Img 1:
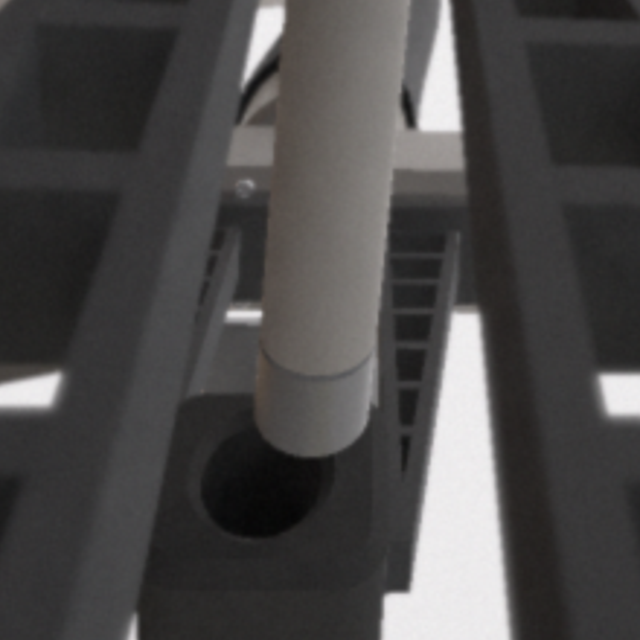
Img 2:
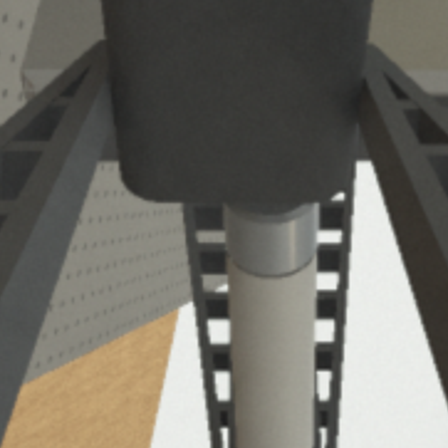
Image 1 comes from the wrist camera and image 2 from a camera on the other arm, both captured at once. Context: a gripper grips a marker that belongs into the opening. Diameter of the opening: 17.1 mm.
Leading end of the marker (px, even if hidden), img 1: [311, 415]
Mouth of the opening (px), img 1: [262, 470]
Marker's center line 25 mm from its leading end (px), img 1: [325, 256]
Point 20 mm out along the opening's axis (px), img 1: [263, 359]
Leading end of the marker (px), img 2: [270, 185]
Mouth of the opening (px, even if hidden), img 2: [230, 141]
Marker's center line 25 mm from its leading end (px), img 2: [272, 289]
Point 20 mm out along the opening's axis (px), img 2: [229, 223]
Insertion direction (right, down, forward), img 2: [0.03, -0.76, -0.65]
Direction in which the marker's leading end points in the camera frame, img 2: [-0.01, -0.82, -0.57]
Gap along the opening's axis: 10.2 mm
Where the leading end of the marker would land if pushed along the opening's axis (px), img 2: [272, 141]
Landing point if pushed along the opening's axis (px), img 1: [309, 469]

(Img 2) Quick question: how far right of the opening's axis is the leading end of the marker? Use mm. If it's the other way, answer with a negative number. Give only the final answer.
6.6

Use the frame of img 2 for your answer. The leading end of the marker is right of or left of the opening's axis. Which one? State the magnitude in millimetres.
6.6 mm right

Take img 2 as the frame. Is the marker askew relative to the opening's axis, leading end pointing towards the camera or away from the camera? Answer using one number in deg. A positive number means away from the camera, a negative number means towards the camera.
6

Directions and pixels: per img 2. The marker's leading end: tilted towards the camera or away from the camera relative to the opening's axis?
Away

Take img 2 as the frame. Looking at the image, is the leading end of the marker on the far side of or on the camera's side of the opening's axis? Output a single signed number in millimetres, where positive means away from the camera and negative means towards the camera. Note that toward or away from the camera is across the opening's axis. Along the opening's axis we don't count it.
0.1

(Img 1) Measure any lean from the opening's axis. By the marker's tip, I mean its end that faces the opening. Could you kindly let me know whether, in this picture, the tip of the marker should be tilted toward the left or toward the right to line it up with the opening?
The tip should be tilted toward the right.

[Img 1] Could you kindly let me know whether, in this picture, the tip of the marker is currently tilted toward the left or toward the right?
The tip is tilted toward the left.
